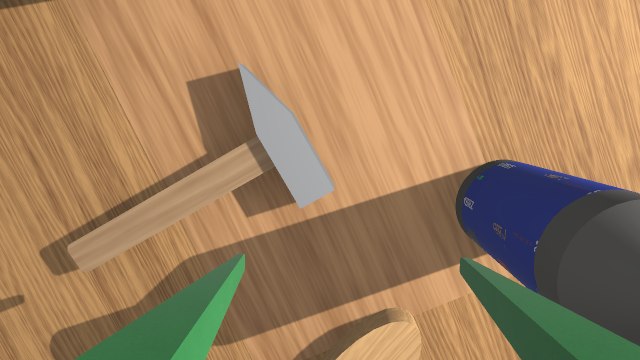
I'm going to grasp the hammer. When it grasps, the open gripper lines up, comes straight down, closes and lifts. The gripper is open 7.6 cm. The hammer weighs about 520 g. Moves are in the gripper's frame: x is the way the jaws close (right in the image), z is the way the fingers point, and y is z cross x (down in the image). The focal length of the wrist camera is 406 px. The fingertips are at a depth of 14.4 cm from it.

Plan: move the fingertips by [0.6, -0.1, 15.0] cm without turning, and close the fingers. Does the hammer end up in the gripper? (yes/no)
no

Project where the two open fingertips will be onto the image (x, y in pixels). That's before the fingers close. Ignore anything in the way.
[294, 183] and [400, 184]

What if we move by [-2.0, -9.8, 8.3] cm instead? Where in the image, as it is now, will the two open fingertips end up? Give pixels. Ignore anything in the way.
[233, 22] and [381, 23]
